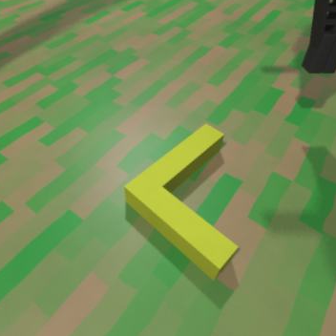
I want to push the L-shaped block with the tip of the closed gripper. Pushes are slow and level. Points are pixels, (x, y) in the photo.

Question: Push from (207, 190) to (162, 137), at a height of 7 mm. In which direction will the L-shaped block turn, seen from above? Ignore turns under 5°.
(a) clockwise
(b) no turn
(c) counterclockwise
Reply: c
